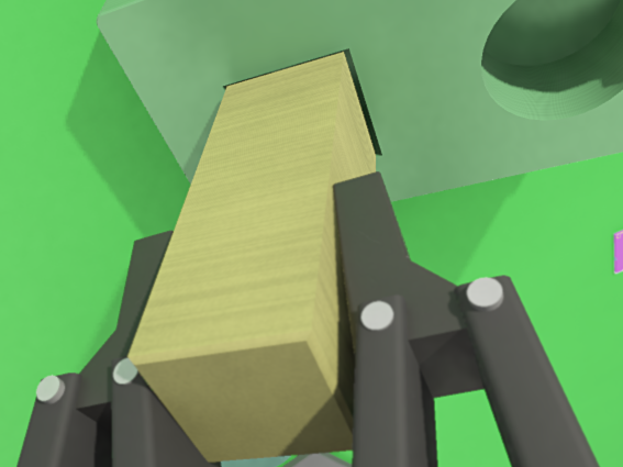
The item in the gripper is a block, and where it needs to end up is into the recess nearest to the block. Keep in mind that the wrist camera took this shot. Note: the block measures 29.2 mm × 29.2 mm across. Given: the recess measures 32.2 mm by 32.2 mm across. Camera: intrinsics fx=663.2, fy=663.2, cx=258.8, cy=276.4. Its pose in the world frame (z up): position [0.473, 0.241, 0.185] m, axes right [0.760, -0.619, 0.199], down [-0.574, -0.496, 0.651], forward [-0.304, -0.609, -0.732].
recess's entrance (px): (305, 122)
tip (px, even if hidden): (303, 120)
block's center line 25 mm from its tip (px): (292, 178)
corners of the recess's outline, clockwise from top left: (222, 86), (349, 48), (382, 155), (268, 182)
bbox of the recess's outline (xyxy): [222, 48, 382, 182]
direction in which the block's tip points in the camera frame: [0.14, -0.69, 0.71]
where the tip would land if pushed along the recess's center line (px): (304, 113)
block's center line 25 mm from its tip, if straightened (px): (297, 186)
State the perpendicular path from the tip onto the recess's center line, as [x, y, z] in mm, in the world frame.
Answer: [-1.3, -2.2, -0.2]
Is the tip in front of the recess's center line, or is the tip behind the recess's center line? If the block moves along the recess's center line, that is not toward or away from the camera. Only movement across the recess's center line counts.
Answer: in front
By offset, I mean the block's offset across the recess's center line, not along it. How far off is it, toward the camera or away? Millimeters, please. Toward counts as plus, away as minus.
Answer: +2.5 mm
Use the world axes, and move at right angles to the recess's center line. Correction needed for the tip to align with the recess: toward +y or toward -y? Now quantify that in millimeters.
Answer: 2.2 mm -y
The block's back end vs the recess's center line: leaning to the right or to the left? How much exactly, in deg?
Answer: 3 degrees left
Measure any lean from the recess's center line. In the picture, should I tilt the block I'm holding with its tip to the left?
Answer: Yes
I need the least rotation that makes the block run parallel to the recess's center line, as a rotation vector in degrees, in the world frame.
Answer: [5, -1, 2]
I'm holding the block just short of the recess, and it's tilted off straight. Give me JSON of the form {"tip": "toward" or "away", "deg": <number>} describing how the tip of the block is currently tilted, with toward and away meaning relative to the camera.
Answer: {"tip": "away", "deg": 4}
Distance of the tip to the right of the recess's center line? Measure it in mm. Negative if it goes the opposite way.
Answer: -0.4
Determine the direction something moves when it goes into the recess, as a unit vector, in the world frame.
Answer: [0.30, -0.09, -0.95]
